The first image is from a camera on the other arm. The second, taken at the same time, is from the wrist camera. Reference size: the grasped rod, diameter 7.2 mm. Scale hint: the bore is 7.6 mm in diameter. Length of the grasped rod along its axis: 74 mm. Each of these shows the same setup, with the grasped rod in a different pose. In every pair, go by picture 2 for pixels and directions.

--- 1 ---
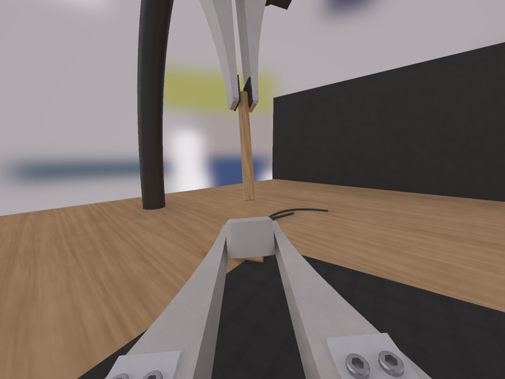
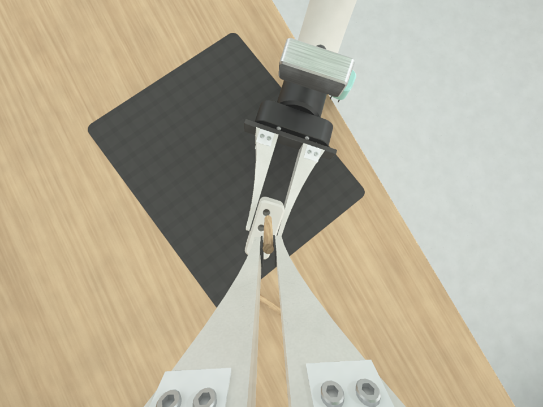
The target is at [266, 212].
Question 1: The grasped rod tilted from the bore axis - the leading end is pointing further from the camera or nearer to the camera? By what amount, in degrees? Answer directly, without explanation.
further, 1 deg
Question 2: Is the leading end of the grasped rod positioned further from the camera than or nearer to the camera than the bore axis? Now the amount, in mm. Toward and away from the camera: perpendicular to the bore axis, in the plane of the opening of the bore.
further, 3.2 mm
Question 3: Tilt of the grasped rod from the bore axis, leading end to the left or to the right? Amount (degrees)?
0 deg

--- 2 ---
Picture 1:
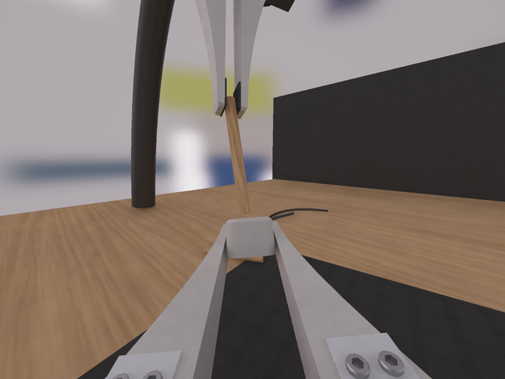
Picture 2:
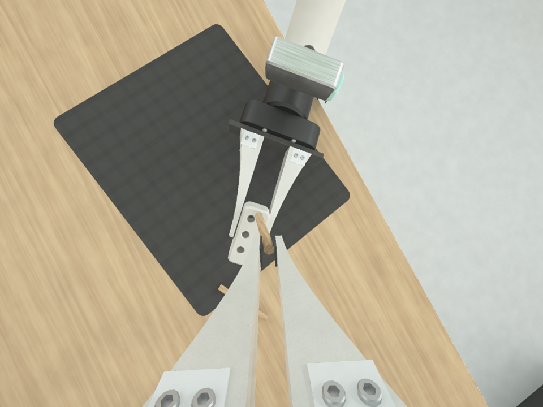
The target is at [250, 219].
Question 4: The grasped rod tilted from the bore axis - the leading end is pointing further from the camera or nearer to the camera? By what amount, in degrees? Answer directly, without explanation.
0 deg
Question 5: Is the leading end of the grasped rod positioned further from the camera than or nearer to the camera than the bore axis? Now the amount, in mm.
nearer, 3.9 mm
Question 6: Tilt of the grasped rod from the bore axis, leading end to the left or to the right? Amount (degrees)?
left, 4 deg

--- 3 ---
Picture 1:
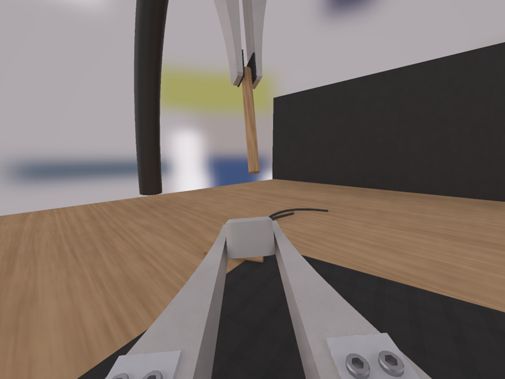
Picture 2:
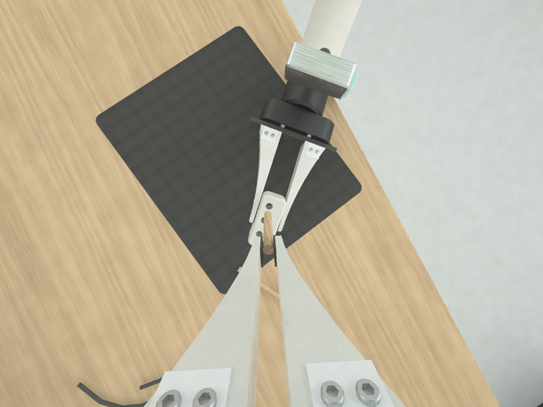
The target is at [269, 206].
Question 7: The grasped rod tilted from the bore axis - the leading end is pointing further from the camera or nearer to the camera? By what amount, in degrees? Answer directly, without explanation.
0 deg
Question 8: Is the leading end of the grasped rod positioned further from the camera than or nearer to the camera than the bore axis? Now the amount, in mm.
nearer, 0.6 mm
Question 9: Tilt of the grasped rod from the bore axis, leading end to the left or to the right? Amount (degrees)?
0 deg

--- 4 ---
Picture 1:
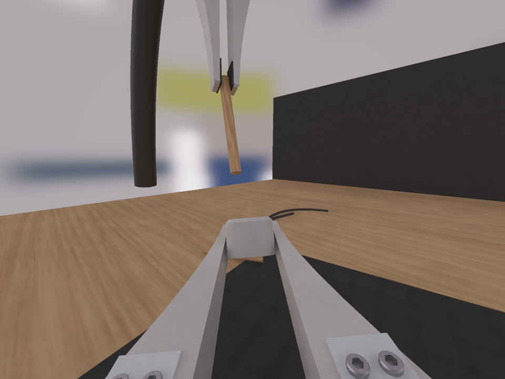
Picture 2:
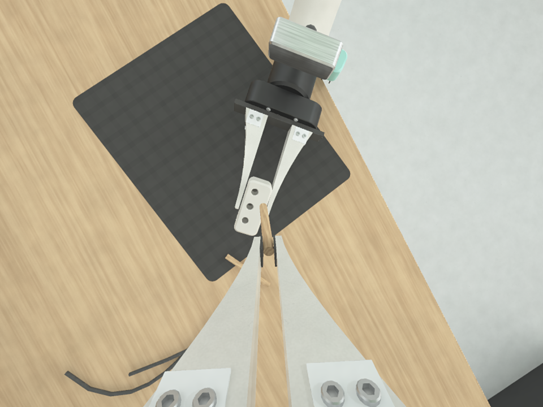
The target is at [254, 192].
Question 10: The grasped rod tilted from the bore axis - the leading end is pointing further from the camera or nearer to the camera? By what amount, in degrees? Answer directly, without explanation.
nearer, 5 deg
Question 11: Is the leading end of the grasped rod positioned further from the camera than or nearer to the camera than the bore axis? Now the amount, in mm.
further, 5.9 mm
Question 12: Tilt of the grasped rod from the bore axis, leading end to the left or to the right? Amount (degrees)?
left, 2 deg

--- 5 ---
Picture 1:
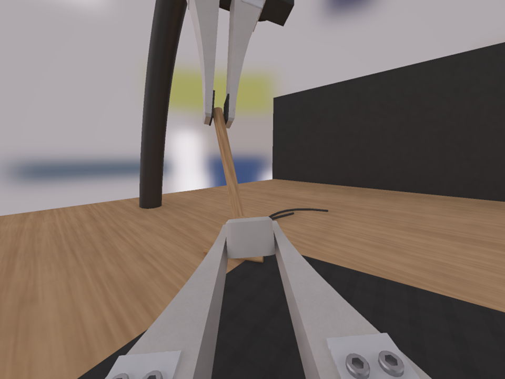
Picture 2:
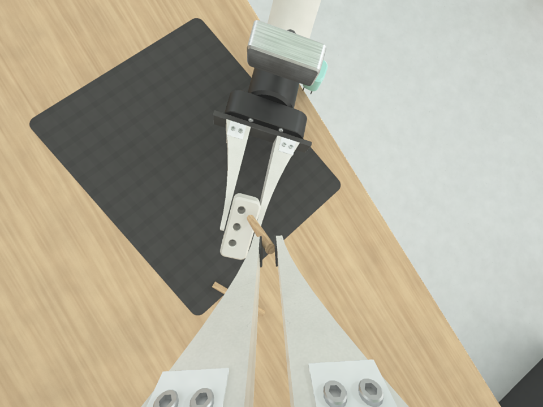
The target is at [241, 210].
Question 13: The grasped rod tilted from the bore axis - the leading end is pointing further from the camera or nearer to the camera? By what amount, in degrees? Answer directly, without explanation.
further, 1 deg
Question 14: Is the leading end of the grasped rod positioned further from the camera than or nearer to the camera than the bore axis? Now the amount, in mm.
further, 7.9 mm
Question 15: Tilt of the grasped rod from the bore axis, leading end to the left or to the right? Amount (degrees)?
left, 8 deg
